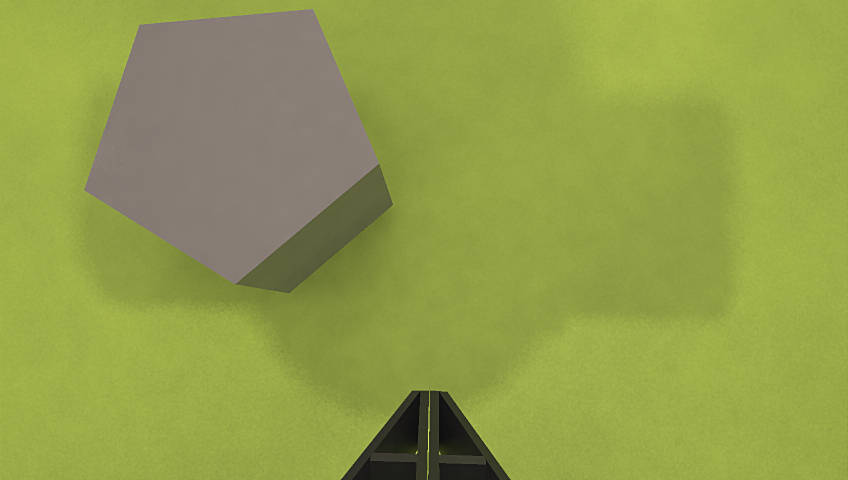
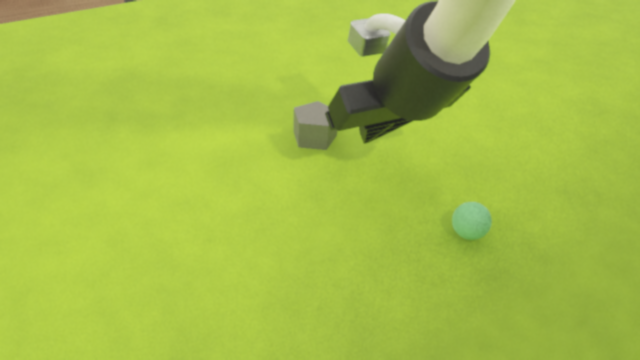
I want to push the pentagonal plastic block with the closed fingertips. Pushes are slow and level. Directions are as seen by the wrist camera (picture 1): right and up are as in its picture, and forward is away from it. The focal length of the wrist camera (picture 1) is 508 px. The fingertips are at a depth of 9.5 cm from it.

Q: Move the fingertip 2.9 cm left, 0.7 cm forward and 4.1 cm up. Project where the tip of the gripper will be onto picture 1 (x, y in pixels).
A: (282, 203)

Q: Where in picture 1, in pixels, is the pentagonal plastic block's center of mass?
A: (260, 159)

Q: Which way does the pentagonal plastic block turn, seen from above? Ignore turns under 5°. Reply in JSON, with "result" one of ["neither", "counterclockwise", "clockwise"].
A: {"result": "neither"}

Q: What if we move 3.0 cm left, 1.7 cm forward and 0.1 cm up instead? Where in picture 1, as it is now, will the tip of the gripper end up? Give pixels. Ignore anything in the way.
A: (290, 387)

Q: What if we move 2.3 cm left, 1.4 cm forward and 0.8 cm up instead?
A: (320, 358)

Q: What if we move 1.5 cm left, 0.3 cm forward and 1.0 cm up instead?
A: (349, 361)
